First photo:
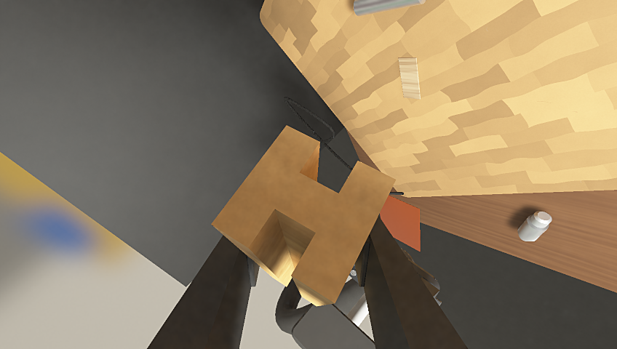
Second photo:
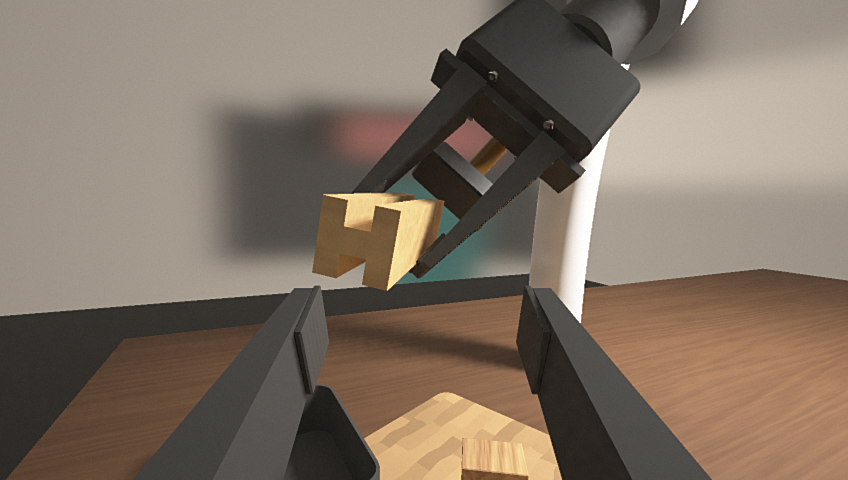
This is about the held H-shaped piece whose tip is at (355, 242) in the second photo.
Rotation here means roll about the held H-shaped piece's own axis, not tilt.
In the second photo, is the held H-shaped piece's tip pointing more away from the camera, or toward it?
toward
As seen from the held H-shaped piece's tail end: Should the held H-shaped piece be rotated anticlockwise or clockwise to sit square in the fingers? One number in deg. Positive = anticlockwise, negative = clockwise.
31
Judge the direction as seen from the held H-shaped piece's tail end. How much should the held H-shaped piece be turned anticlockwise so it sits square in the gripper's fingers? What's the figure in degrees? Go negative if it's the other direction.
31
